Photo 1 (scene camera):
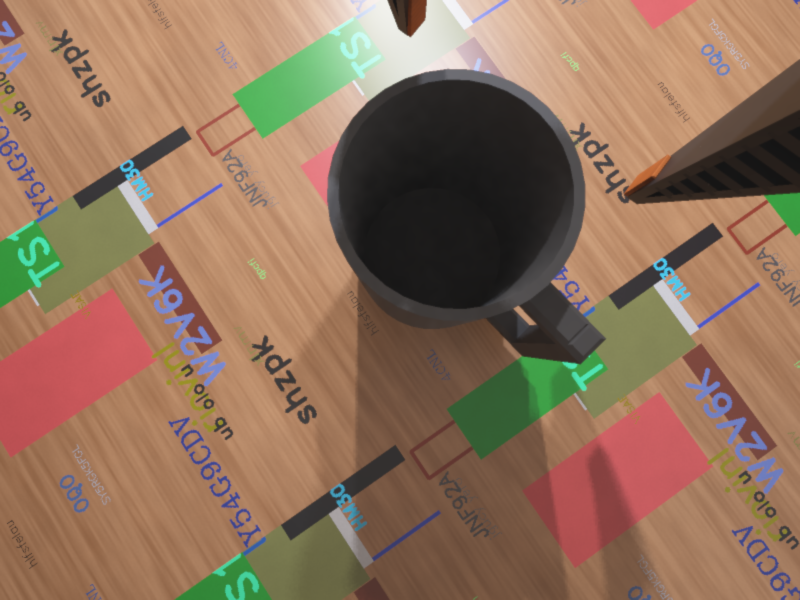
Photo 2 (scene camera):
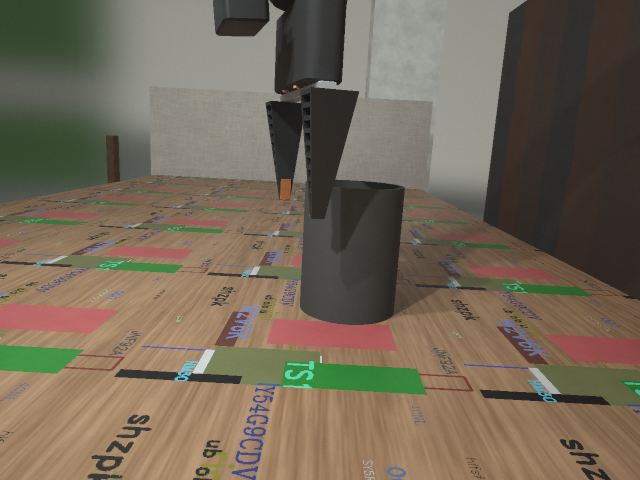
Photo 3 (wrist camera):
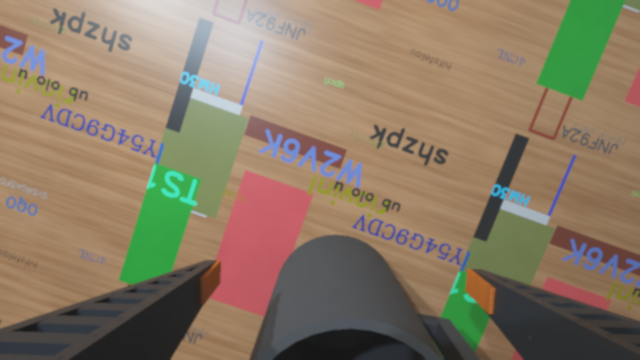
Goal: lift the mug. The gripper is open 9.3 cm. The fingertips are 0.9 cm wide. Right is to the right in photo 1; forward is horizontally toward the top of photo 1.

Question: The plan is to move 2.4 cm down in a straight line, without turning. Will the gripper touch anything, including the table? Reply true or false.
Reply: false
